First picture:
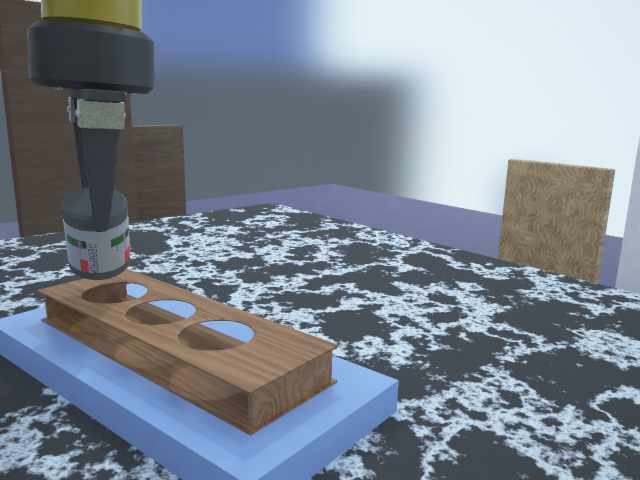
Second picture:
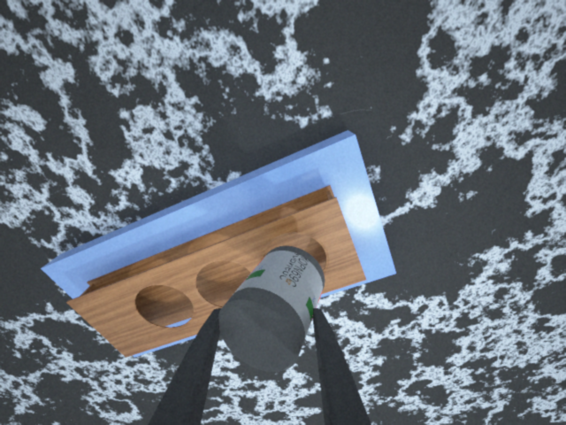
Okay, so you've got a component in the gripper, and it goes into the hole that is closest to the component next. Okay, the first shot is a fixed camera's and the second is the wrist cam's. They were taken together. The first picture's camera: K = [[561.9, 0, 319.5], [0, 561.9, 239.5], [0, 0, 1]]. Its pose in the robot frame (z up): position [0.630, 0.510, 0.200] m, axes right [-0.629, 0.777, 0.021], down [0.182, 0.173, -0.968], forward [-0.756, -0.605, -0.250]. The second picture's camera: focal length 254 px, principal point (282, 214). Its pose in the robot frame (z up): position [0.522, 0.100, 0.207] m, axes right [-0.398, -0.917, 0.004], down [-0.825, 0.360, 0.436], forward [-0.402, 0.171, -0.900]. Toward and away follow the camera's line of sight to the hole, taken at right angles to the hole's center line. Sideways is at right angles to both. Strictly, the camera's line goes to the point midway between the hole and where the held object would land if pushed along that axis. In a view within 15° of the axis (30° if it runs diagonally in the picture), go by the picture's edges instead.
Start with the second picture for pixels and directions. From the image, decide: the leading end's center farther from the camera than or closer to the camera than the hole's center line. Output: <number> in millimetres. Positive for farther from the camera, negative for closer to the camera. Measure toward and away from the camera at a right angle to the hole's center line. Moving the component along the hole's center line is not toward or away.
-9.0
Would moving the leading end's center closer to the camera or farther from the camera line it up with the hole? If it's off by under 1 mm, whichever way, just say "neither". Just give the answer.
farther
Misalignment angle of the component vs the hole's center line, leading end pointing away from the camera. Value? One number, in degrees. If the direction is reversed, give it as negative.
4.4
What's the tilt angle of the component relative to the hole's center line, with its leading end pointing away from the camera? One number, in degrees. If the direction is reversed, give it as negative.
4.4
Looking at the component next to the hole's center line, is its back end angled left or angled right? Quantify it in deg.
21.4° left
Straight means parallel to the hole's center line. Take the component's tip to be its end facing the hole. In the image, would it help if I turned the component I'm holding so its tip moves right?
No
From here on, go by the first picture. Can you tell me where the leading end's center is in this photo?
(100, 263)
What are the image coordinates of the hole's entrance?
(114, 291)
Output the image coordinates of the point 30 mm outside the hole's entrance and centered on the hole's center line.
(111, 253)
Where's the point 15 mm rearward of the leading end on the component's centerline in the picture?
(98, 247)
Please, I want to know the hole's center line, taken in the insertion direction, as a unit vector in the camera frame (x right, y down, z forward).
[-0.02, 0.97, 0.25]
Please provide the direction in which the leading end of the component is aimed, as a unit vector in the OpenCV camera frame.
[-0.15, 0.81, 0.57]
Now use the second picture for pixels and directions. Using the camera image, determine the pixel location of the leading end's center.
(293, 273)
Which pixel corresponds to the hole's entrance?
(294, 262)
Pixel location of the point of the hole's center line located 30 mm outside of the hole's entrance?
(296, 290)
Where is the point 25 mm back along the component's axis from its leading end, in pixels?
(278, 298)
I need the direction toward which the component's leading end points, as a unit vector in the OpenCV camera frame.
[0.36, -0.37, 0.86]
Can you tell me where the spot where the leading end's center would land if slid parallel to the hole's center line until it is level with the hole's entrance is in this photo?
(291, 252)
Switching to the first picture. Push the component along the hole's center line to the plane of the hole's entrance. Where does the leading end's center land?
(102, 293)
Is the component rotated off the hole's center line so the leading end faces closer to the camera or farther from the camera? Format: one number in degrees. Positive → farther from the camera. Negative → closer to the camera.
21.8
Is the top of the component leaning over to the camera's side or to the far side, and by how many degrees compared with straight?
To the camera's side, 21.8 degrees.
